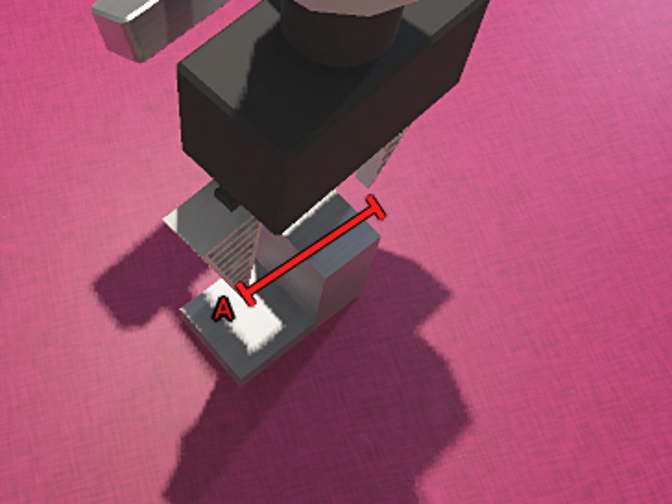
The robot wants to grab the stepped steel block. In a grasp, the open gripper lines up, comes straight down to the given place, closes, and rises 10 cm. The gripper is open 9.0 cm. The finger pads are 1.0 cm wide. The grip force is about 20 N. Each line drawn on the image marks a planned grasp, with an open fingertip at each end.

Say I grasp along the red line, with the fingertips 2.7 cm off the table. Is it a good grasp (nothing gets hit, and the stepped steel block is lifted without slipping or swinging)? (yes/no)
yes
